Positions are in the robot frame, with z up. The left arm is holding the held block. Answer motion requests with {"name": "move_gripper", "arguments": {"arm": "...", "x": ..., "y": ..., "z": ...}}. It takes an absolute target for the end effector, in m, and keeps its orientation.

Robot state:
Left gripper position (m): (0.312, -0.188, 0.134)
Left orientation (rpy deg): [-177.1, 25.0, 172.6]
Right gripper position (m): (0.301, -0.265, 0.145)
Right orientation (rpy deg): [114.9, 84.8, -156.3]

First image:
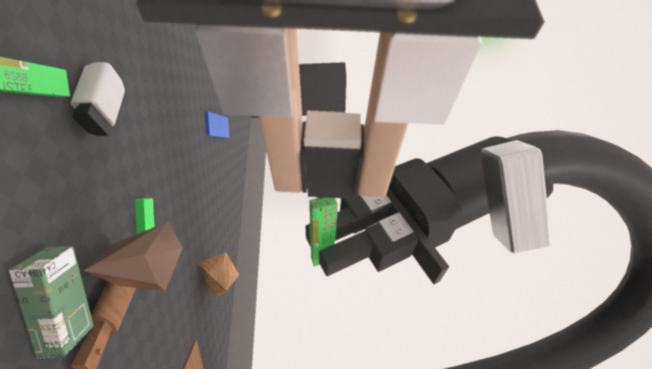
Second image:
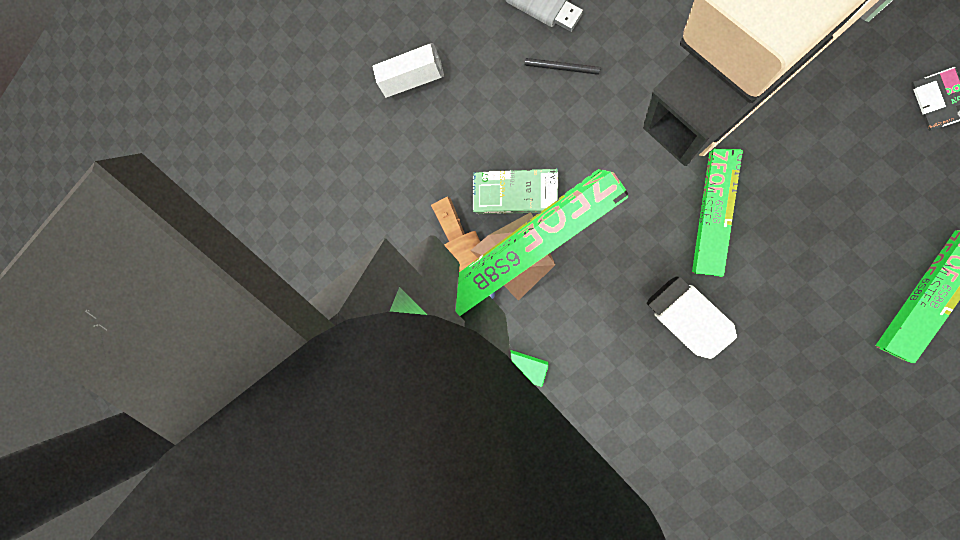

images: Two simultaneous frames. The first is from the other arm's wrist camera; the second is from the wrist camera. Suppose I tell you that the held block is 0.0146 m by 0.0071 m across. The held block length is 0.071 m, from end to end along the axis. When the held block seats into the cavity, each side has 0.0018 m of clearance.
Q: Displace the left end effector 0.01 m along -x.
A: {"name": "move_gripper", "arguments": {"arm": "left", "x": 0.302, "y": -0.188, "z": 0.134}}
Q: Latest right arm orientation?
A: [114.9, 84.8, -156.3]
